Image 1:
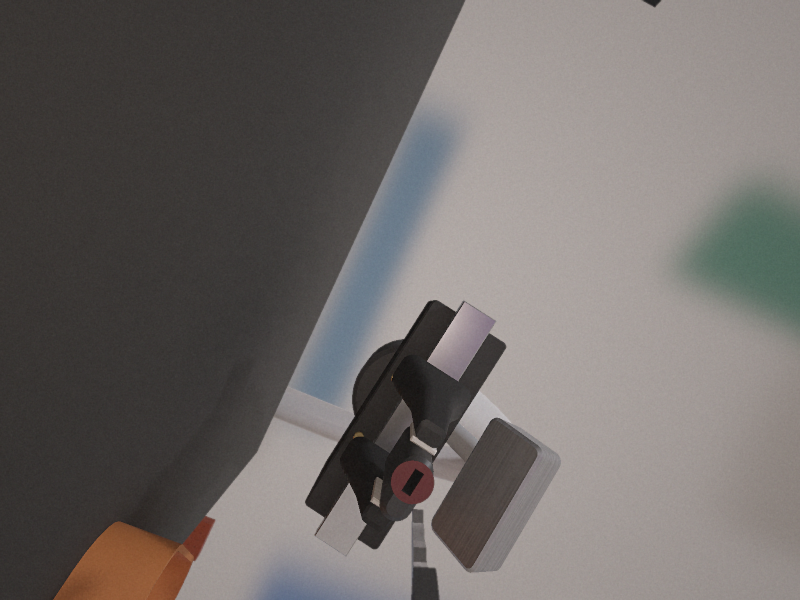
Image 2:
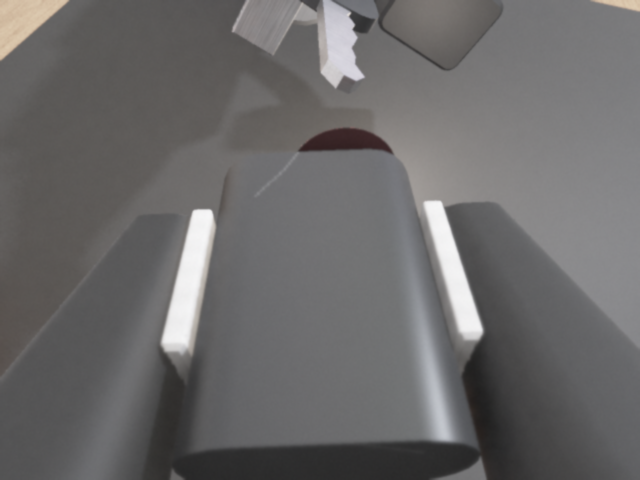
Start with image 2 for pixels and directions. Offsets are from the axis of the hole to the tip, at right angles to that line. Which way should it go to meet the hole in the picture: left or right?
Left
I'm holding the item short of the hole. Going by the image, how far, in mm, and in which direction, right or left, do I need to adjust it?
1.9 mm, left
